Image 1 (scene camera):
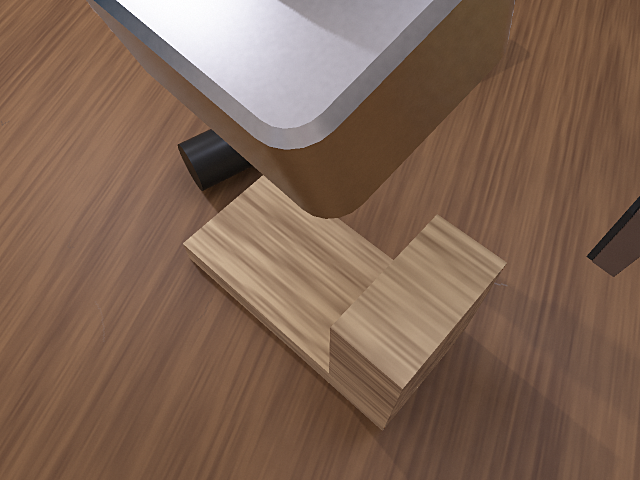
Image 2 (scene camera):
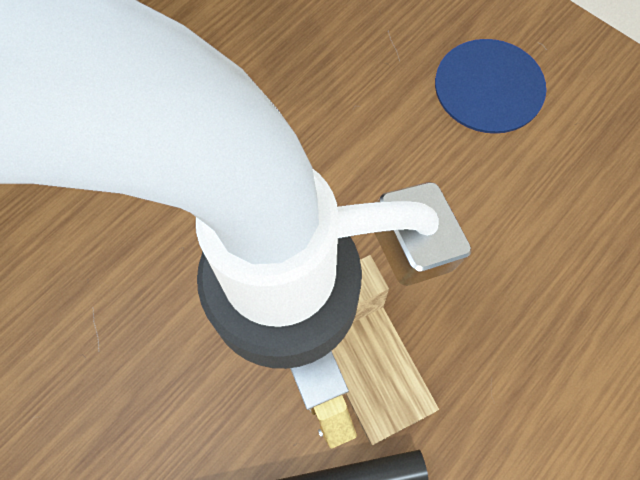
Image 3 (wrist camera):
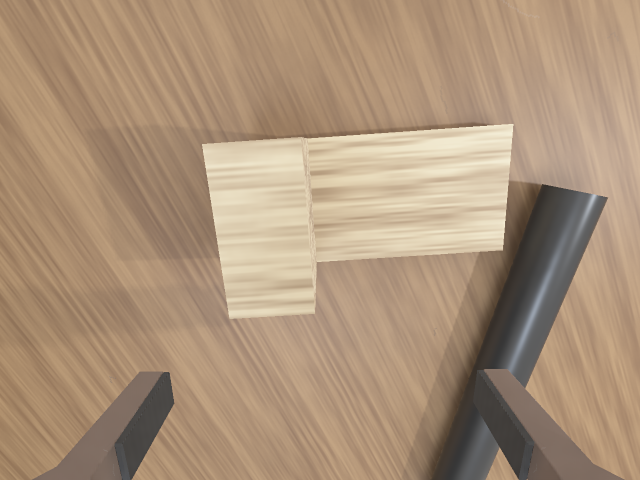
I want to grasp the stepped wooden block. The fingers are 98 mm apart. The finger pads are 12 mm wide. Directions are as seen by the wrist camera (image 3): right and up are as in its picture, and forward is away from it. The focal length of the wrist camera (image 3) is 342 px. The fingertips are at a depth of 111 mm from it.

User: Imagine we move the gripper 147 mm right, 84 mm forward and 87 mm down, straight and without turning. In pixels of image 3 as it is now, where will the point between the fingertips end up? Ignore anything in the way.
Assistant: (579, 475)

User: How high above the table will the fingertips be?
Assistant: 19 mm

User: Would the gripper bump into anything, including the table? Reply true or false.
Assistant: true

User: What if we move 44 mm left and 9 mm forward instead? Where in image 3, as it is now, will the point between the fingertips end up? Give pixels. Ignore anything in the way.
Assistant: (198, 375)

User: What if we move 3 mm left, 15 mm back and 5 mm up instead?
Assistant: (313, 392)

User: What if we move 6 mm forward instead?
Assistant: (323, 379)

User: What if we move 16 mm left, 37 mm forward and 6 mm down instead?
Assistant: (285, 364)

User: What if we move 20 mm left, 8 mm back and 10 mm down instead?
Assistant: (256, 431)

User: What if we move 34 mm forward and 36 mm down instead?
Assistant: (322, 436)

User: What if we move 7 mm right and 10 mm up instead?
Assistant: (345, 356)

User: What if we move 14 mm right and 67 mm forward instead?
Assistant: (349, 331)
